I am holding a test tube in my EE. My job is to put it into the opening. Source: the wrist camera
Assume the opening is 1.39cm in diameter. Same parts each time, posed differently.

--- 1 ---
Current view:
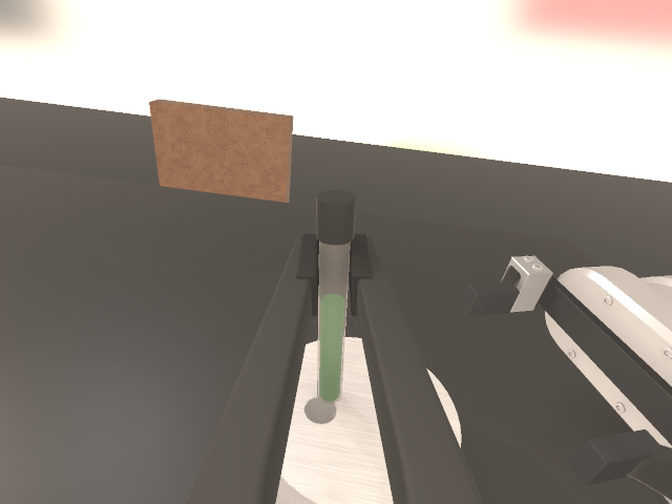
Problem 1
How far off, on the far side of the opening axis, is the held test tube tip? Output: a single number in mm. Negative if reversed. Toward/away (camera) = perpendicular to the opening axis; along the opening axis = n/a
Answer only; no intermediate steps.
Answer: 8
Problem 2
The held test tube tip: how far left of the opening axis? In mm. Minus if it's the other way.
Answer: -3
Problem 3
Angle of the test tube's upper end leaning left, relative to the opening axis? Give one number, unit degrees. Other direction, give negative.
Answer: 4
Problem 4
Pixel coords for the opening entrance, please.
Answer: x=320, y=409
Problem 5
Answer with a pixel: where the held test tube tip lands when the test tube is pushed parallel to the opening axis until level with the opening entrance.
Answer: x=329, y=395

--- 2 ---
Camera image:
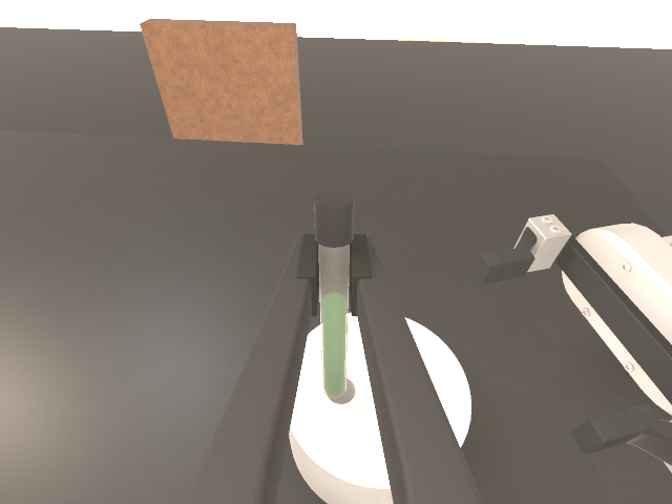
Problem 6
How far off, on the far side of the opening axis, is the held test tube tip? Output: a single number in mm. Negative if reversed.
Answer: -3
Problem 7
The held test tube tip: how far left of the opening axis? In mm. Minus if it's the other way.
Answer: 3
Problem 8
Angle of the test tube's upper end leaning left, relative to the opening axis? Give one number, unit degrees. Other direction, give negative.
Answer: 1
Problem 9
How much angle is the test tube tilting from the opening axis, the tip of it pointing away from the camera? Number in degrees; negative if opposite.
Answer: -10
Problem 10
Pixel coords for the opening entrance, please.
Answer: x=340, y=389
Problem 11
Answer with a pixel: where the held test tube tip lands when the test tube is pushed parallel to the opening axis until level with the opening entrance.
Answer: x=334, y=395

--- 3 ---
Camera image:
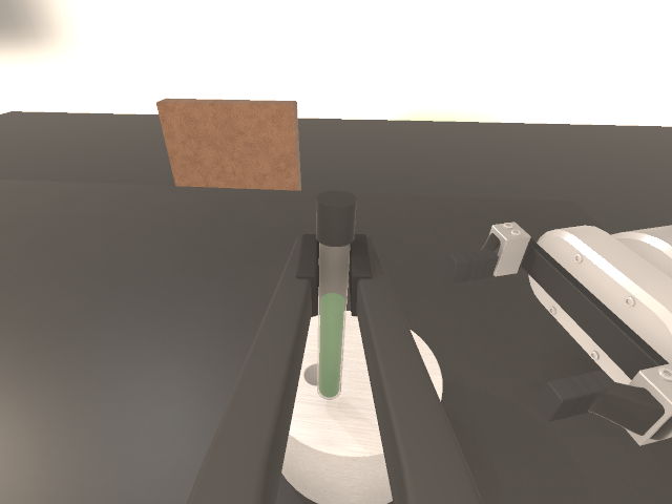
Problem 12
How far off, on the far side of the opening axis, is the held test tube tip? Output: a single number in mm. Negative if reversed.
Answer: -15
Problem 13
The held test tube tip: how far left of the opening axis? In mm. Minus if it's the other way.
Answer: -5
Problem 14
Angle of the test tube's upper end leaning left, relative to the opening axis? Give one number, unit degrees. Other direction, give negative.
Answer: -2
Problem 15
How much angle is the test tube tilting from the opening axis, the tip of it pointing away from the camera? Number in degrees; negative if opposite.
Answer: -1
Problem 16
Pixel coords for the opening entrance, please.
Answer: x=317, y=374
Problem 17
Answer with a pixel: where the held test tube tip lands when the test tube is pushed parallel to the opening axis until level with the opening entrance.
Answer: x=329, y=398

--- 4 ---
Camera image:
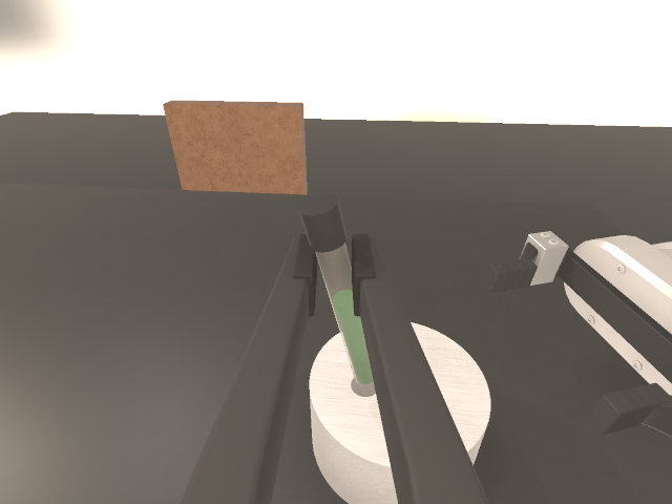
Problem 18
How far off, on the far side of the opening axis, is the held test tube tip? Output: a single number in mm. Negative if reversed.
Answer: -6
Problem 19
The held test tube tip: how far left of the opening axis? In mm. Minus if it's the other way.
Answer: -1
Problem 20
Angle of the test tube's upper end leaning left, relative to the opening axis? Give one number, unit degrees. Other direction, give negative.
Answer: 12
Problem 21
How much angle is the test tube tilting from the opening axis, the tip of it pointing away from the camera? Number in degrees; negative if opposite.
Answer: 6
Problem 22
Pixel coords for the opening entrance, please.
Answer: x=364, y=384
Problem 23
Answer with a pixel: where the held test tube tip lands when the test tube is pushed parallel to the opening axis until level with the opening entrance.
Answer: x=365, y=394

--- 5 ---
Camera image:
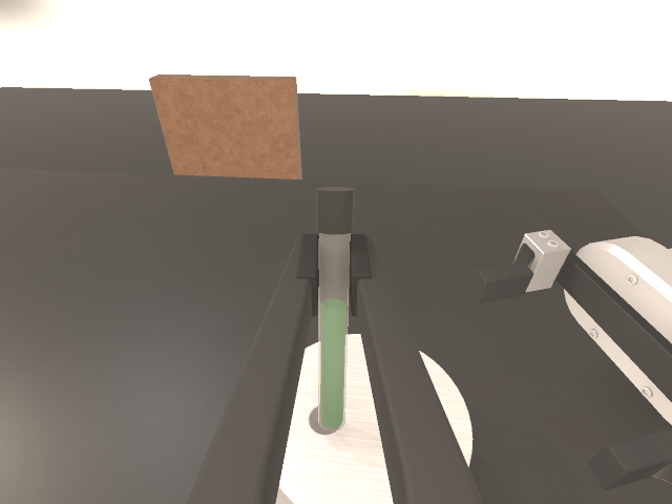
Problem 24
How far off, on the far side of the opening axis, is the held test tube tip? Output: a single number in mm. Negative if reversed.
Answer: -4
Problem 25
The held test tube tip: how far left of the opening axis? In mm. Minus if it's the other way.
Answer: -3
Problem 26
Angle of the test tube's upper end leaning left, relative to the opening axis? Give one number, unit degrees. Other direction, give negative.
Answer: -2
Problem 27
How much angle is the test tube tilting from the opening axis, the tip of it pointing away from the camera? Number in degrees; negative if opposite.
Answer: -20
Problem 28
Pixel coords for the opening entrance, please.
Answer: x=325, y=418
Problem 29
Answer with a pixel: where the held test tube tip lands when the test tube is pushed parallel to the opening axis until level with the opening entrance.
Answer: x=331, y=428

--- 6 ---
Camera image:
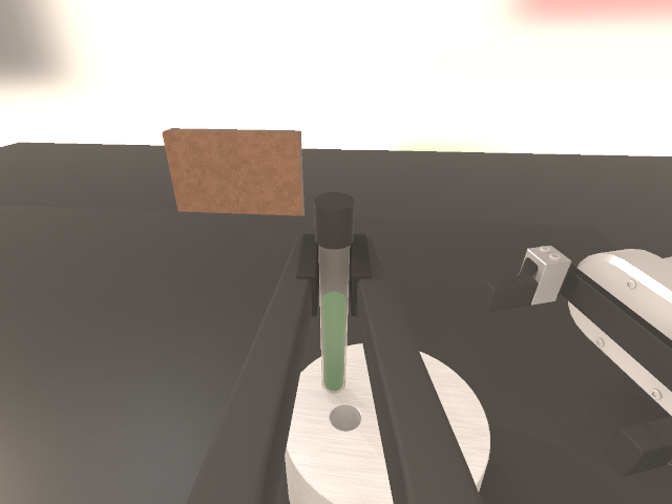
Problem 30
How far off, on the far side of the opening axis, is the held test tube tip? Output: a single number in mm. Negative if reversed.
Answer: 15
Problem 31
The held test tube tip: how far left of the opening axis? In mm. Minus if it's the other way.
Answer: 5
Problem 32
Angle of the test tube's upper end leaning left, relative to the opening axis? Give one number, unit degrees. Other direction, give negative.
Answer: 0
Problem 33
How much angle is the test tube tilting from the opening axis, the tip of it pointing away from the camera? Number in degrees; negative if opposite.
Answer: 7
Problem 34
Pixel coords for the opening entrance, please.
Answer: x=345, y=416
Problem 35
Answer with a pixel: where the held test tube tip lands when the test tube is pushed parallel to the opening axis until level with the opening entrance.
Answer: x=333, y=389

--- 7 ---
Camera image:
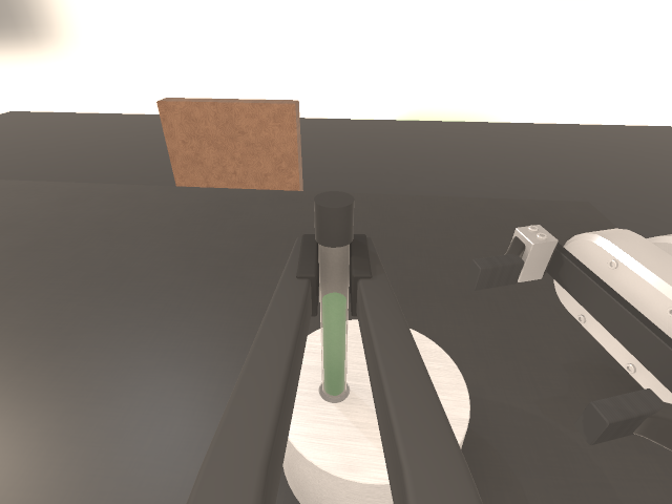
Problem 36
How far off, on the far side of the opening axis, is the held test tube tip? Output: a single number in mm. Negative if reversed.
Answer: 0
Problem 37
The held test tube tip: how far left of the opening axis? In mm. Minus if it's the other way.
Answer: 0
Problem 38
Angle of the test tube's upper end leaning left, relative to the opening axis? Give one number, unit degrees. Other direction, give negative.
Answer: 0
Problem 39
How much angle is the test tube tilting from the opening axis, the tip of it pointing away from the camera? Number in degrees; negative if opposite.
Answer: 0
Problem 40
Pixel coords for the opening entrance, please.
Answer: x=334, y=389
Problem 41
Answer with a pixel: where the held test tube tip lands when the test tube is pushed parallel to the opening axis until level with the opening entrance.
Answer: x=334, y=389

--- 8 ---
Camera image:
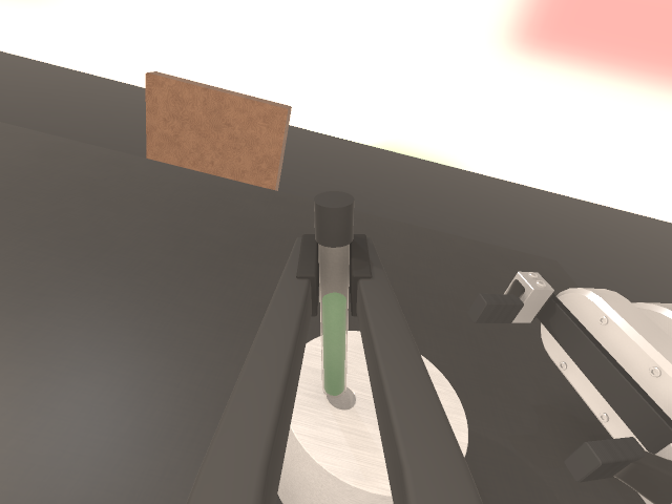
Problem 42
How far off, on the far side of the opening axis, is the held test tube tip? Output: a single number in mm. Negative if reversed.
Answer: 0
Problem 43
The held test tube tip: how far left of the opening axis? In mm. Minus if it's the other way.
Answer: 4
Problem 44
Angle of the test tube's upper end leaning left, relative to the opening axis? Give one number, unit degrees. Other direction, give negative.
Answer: 12
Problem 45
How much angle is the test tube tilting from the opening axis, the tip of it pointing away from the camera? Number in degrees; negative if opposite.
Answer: 6
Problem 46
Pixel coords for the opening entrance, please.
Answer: x=341, y=396
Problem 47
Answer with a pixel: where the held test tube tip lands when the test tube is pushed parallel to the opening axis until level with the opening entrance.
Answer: x=333, y=393
